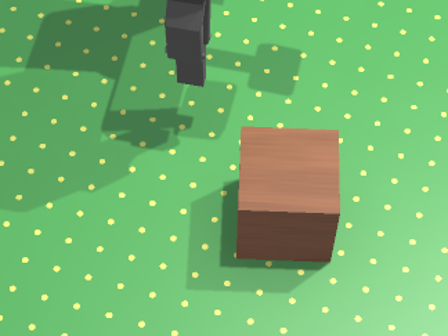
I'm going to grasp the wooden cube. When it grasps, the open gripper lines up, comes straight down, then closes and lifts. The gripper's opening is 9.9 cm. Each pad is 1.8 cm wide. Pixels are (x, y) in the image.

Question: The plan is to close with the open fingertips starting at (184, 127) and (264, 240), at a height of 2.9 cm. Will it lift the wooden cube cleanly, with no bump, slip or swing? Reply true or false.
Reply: false
